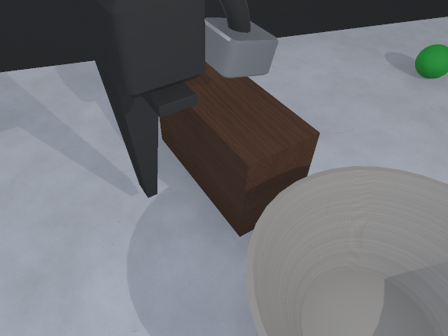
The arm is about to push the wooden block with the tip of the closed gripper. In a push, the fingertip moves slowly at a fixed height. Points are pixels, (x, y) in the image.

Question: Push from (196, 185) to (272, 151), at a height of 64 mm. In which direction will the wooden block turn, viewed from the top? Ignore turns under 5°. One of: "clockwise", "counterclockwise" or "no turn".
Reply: counterclockwise
